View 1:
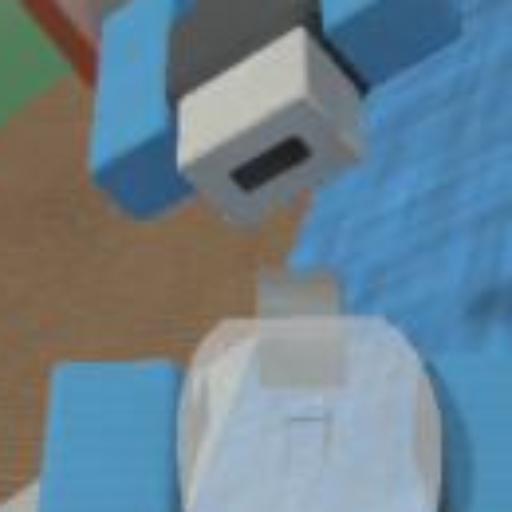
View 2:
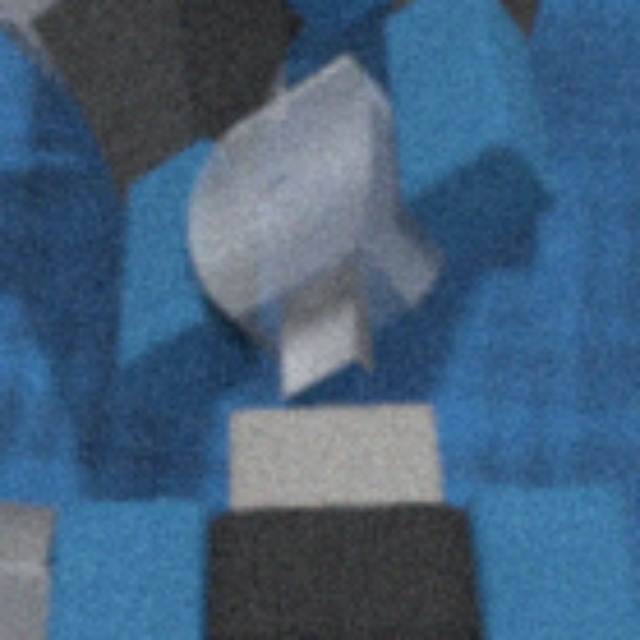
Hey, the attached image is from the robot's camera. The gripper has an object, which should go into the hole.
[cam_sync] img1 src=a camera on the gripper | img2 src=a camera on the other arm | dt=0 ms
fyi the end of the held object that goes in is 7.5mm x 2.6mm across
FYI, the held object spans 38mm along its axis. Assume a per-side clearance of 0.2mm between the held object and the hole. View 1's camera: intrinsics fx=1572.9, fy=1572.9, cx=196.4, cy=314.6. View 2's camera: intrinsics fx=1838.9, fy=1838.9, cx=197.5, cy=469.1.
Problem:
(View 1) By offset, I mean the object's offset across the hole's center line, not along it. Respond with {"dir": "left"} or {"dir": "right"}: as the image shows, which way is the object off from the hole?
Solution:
{"dir": "right"}

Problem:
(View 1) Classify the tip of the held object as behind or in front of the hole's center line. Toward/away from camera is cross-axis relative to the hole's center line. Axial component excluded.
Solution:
Behind

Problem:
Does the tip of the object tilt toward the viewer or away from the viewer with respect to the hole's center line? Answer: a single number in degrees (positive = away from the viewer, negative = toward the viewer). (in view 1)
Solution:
0.0

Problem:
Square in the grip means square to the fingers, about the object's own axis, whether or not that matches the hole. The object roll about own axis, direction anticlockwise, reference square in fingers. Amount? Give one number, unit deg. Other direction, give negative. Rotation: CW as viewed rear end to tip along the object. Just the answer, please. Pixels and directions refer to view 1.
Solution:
0.0

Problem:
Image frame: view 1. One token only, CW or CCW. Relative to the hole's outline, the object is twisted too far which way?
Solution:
CW

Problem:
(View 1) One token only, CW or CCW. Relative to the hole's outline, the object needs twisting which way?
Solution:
CCW
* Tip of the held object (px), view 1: (298, 277)
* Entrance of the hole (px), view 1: (270, 164)
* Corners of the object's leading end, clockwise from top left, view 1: (256, 268), (341, 266), (340, 287), (257, 289)
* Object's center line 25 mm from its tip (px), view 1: (308, 495)
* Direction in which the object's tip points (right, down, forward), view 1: [0.02, -0.70, 0.71]
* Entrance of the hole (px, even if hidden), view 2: (331, 453)
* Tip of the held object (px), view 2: (327, 386)
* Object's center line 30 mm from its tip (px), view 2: (315, 168)
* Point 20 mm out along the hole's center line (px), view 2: (322, 283)
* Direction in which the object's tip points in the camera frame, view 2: [-0.01, 0.71, -0.70]
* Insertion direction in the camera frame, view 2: [-0.01, 0.71, -0.70]
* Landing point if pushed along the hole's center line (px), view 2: (333, 491)
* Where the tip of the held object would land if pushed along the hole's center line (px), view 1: (295, 192)
